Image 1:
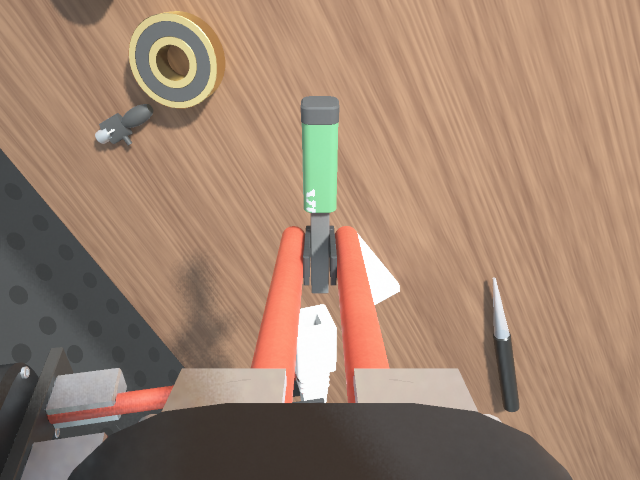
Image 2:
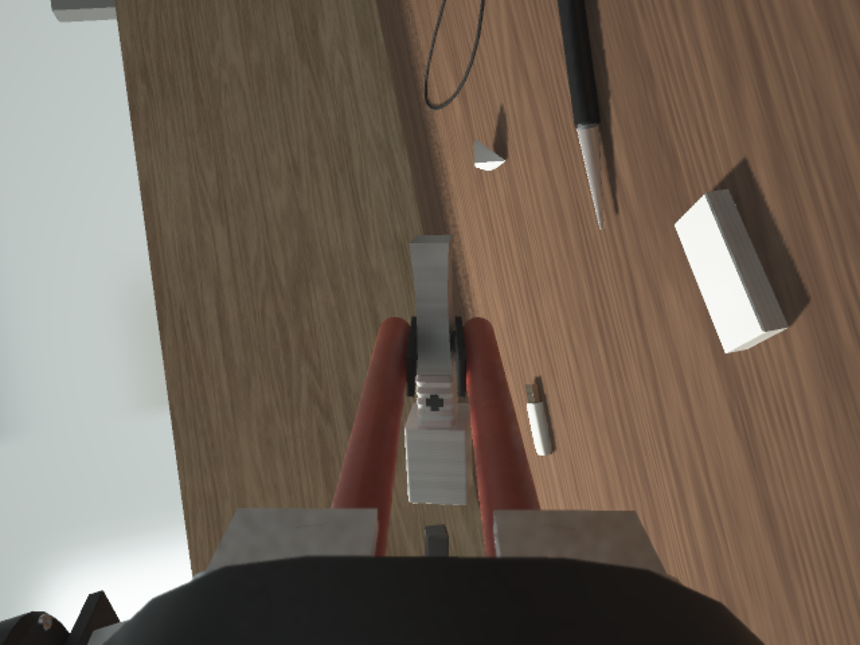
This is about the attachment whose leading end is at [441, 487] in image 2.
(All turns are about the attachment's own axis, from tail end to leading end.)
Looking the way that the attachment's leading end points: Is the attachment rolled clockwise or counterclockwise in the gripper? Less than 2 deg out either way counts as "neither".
Clockwise

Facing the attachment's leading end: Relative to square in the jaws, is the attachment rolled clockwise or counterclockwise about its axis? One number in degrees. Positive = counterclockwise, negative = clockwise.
7

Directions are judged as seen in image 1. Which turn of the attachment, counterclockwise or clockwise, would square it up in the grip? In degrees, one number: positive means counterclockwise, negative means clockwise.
-7

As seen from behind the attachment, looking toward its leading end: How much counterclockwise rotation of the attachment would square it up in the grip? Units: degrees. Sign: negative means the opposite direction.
7
